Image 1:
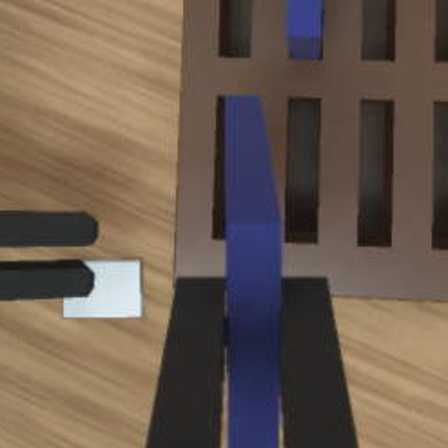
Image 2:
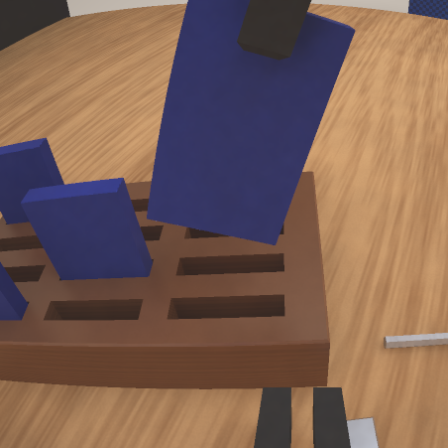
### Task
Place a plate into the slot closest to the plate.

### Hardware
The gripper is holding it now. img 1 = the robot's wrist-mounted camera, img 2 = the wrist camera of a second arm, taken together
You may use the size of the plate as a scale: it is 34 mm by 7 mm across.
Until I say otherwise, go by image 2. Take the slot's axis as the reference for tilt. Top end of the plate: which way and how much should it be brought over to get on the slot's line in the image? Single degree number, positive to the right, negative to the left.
-21°
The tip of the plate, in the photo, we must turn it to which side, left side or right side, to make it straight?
right
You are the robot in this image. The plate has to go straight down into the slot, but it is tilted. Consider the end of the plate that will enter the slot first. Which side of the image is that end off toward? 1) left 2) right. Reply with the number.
1
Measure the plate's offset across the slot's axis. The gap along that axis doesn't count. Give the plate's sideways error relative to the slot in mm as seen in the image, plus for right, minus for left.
+1.4 mm
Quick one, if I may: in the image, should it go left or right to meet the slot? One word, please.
left
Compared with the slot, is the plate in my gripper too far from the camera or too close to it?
It's too far from the camera.
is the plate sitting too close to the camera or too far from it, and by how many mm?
too far from the camera, 5.4 mm
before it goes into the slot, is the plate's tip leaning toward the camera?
yes
